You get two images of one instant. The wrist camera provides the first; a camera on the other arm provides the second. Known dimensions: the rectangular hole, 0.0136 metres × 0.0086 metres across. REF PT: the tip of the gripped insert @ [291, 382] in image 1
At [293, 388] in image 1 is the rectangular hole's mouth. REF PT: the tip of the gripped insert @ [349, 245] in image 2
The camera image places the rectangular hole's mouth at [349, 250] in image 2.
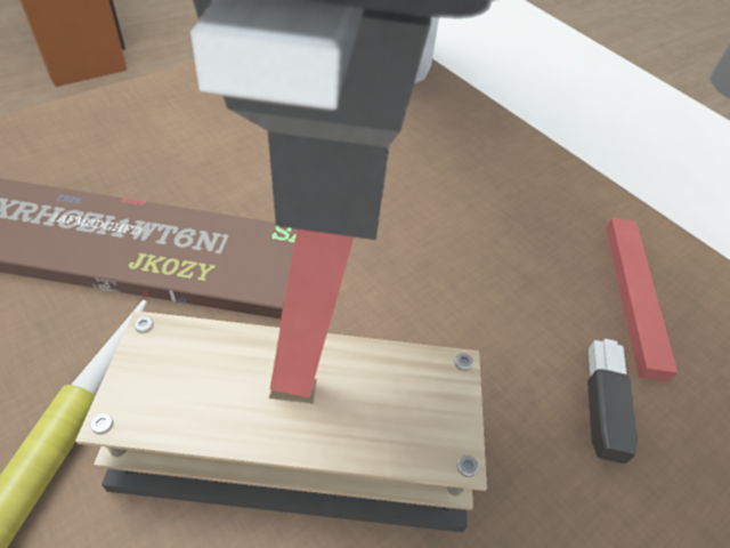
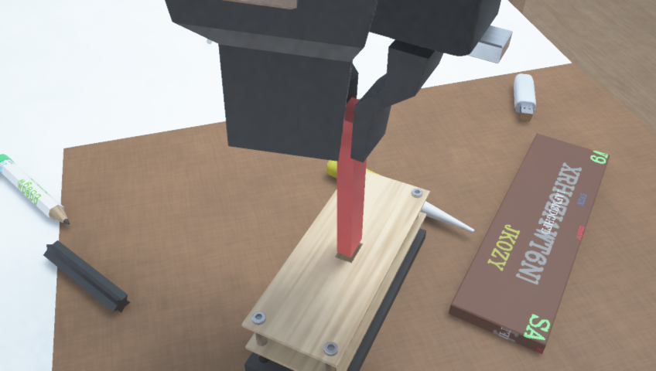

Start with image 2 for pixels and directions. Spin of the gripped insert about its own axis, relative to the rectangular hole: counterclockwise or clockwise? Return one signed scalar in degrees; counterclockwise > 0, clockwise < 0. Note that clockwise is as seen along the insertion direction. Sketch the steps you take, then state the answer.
Across its tip, its midline runs from [342, 242] to [356, 248]
Matched to the rectangular hole, that would run from [342, 242] to [356, 247]
So it's rolled about 2° clockwise
Answer: -2
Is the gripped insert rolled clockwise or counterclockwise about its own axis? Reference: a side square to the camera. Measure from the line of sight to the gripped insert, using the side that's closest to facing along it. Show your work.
Across its tip, its midline runs from [342, 242] to [356, 248]
Square to the camera, that would run from [341, 244] to [357, 245]
So it's rolled about 25° clockwise
Answer: Clockwise
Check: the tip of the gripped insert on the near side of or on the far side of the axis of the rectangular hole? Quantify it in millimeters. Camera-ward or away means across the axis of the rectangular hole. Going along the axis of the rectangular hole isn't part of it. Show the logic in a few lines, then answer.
Image 2: tip at [349, 245], rectangular hole at [349, 250]
Image 1: tip at [291, 382], rectangular hole at [293, 388]
Let g be the gap along the axis, d the offset away from image 2's camera, and s the offset to the right in image 2
s ≈ 0.1 mm
In image 2 it looks 2.4 mm out along the axis: 0.66 g + 0.75 d = 2.4
In image 1 it looks -0.4 mm across the axis (right is positive): -0.98 d - 0.19 s = -0.4
Solving: g = 3.2 mm, d = 0.4 mm
Answer: 0.4 mm to the far side
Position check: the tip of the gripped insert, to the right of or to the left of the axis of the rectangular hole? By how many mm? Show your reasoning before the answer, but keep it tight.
Tip at [349, 245], rectangular hole at [349, 250]
Gap along the axis ≈ 3.2 mm
Pushed straight in, it lands at [349, 249]
Its miss has a component of 0.3 px right
Scale that way ≈ 2.05 px/mm
Offset = 0.3 / 2.05 = 0.1 mm
Answer: 0.1 mm right
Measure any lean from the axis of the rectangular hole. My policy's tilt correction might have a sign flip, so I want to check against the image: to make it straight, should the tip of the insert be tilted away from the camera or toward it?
The tip should be tilted toward the camera.
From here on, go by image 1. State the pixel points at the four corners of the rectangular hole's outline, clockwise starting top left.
[274, 373], [316, 378], [312, 403], [268, 398]
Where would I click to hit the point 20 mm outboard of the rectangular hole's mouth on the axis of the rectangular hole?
[291, 353]
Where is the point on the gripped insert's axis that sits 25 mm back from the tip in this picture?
[302, 335]
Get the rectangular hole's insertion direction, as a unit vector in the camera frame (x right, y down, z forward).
[-0.08, 0.64, 0.76]
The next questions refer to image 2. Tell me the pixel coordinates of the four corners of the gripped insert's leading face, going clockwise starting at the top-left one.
[348, 232], [362, 238], [350, 257], [336, 251]
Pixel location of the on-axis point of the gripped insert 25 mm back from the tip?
[350, 214]
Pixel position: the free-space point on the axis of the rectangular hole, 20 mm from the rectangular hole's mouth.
[350, 221]
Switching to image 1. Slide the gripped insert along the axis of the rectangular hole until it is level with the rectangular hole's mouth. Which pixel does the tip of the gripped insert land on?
[292, 388]
